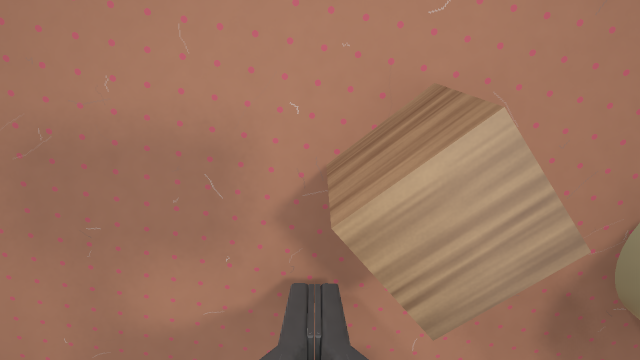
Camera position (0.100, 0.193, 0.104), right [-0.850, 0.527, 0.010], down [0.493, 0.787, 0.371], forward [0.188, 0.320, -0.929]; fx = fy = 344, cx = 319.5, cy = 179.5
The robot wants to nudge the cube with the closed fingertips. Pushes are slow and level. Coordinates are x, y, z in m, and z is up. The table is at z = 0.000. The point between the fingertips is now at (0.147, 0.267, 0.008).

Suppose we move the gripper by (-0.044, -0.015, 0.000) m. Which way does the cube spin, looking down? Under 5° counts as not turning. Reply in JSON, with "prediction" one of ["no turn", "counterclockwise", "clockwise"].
{"prediction": "counterclockwise"}

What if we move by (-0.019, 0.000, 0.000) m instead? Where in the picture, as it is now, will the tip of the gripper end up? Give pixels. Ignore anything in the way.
(361, 287)
